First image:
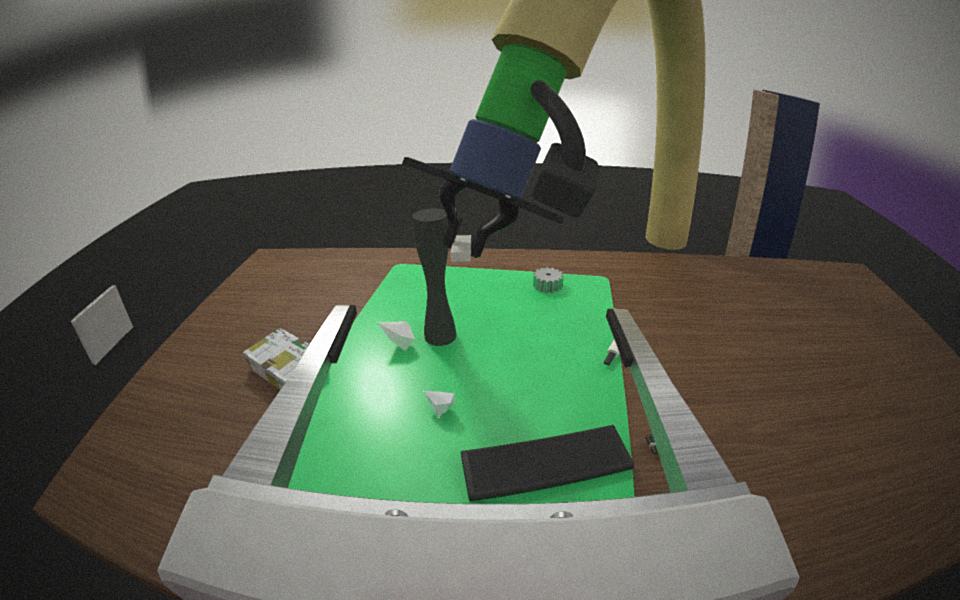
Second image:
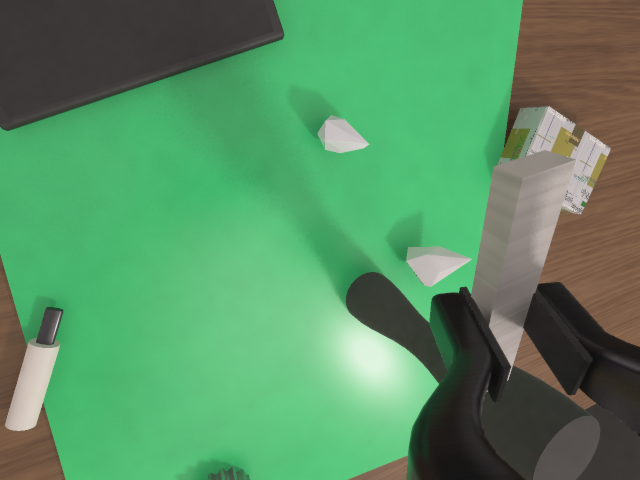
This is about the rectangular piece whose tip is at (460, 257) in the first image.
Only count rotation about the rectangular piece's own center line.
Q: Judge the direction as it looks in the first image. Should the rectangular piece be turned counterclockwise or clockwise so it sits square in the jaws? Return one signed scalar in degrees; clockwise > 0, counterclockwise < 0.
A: 23
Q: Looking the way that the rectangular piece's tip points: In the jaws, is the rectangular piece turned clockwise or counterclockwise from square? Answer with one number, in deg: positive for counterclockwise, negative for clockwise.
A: -23
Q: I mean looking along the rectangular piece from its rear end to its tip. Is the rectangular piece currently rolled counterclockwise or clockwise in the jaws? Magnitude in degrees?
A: 23 degrees clockwise
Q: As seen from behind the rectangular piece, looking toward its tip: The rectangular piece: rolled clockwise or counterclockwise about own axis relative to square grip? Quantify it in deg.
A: 23 degrees clockwise
